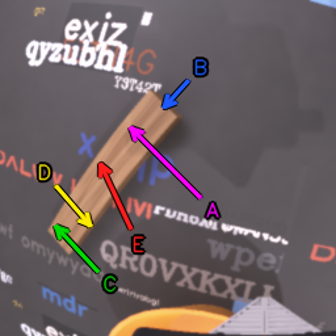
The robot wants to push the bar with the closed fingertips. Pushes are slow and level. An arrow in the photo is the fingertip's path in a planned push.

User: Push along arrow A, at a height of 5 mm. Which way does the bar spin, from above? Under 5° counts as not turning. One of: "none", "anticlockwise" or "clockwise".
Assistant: anticlockwise
